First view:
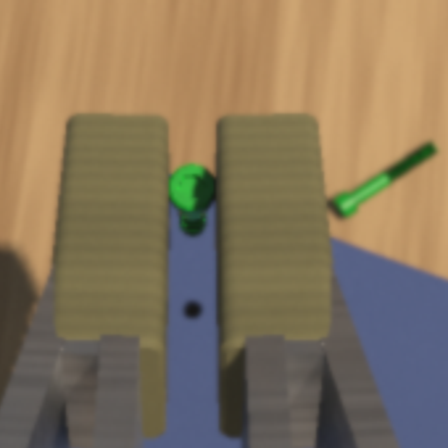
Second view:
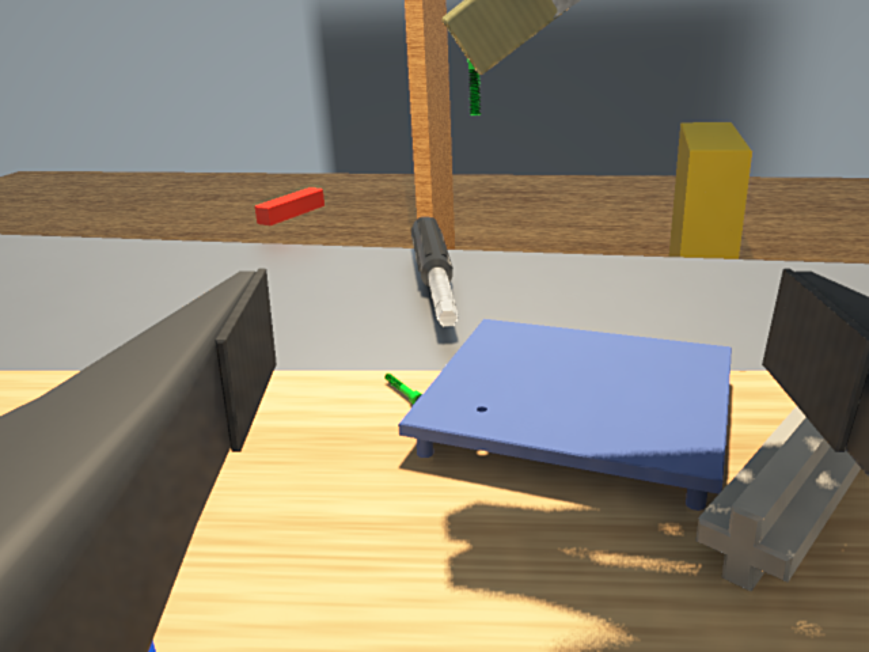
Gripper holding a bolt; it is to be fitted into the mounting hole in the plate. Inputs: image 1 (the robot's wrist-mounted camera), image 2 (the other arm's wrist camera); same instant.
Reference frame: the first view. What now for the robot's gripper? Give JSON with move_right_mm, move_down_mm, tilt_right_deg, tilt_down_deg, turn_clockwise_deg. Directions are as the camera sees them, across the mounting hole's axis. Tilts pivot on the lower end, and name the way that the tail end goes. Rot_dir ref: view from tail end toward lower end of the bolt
{"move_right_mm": 0.0, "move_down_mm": -0.1, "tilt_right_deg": 0, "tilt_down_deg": 0, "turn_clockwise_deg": 0}
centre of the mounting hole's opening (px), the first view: (192, 309)
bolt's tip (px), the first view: (192, 224)
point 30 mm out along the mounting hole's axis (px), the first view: (192, 286)
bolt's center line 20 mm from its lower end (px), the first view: (192, 188)
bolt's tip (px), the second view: (475, 114)
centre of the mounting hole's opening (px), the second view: (481, 409)
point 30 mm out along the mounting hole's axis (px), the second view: (479, 315)
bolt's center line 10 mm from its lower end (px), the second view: (474, 71)
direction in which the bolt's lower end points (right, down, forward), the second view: [0.05, 0.91, 0.41]
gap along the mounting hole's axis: 84 mm
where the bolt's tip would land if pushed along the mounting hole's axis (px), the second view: (482, 409)
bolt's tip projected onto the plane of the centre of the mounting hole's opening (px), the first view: (192, 310)
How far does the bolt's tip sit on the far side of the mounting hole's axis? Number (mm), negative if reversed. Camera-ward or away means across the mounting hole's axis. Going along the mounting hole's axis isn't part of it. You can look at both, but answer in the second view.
0
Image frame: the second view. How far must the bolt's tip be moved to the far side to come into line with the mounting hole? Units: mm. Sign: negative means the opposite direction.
0
